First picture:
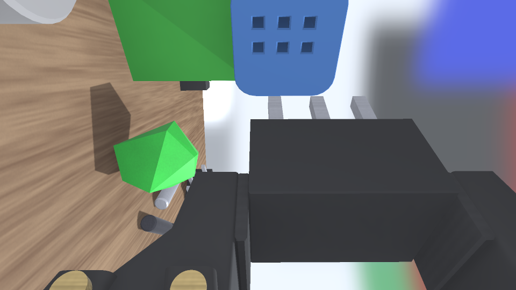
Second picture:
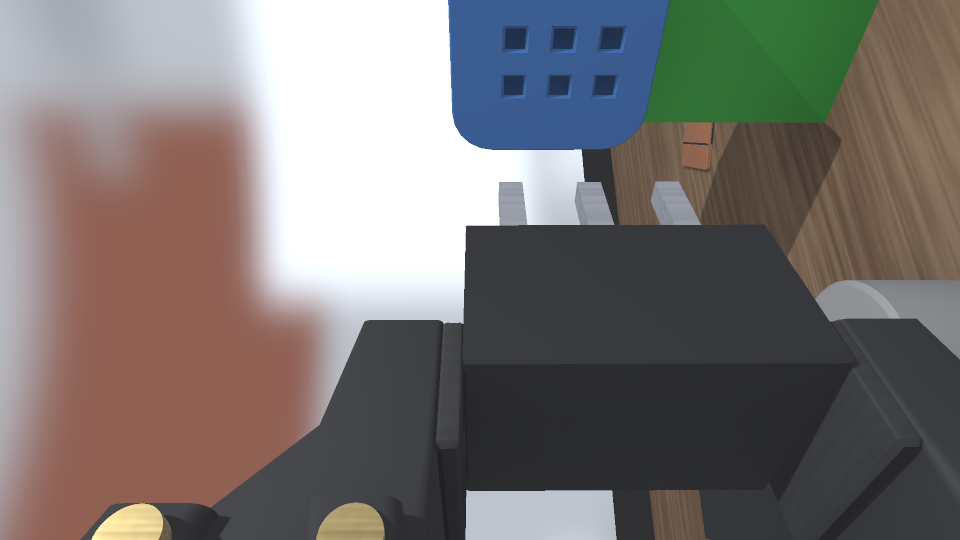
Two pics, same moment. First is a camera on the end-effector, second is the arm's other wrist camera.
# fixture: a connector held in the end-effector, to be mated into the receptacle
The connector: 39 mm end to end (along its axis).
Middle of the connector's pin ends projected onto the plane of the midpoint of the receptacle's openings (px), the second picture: (544, 66)
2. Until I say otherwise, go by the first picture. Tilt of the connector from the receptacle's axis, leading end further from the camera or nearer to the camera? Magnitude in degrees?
0°
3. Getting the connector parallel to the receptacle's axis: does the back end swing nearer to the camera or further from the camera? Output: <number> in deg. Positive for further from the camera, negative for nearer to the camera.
0
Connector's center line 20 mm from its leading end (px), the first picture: (325, 165)
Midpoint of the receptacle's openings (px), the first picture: (283, 35)
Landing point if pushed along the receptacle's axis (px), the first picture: (292, 34)
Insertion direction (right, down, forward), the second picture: [-0.01, -0.65, 0.76]
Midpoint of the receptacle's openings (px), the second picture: (561, 63)
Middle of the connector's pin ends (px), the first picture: (313, 118)
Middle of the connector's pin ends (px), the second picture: (582, 222)
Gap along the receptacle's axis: 67 mm
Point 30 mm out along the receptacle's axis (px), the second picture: (577, 116)
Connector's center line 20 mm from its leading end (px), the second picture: (604, 311)
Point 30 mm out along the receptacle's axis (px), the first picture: (288, 64)
